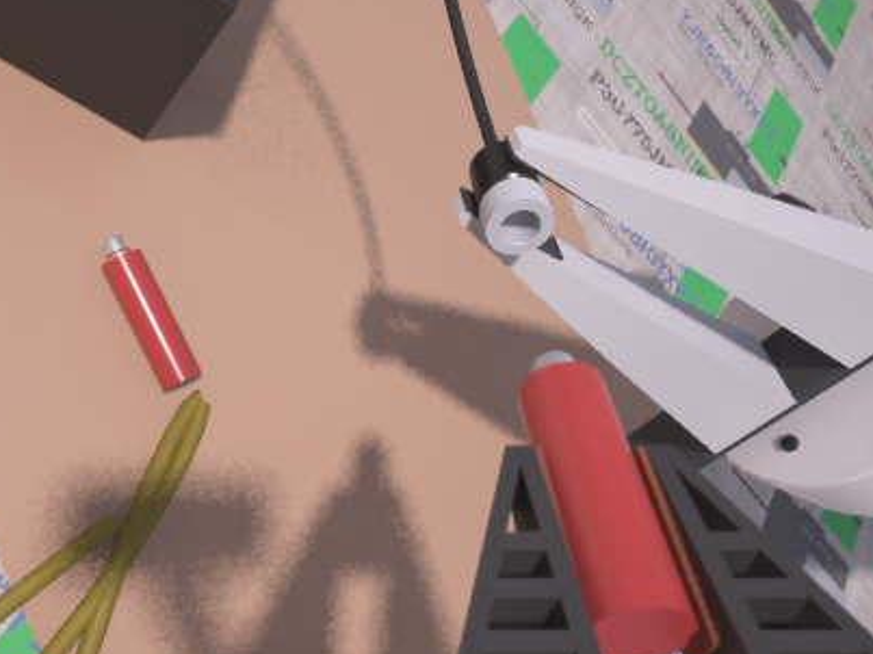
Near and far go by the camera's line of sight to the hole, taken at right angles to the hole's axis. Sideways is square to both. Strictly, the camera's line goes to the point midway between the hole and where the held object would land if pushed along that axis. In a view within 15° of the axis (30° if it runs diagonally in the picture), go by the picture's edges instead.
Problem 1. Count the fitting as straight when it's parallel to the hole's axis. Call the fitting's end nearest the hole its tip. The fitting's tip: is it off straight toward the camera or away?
Away, by 5°.

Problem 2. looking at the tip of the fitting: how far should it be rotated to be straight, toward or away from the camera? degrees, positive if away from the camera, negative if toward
-5°

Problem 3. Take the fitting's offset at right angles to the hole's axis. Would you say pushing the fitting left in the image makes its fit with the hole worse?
Yes

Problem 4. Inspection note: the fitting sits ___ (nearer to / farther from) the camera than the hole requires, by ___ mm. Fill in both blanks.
Farther from, 1.4 mm

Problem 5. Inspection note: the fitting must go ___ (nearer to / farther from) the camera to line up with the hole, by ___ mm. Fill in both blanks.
Nearer to, 1.4 mm
